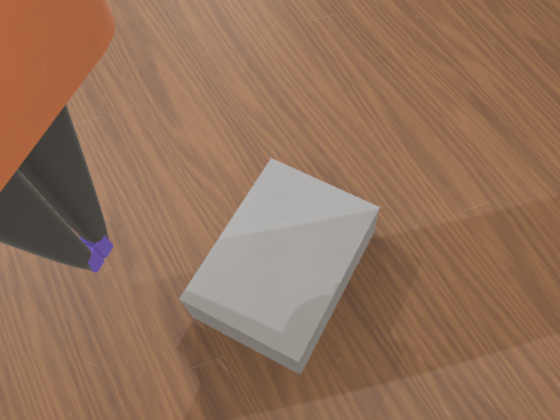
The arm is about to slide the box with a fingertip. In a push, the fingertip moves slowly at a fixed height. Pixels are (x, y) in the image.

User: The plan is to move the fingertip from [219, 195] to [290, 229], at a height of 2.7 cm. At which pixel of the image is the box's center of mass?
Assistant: [285, 262]

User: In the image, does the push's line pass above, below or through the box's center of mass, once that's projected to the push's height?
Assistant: Above it

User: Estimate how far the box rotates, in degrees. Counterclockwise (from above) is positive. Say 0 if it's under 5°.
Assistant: -14
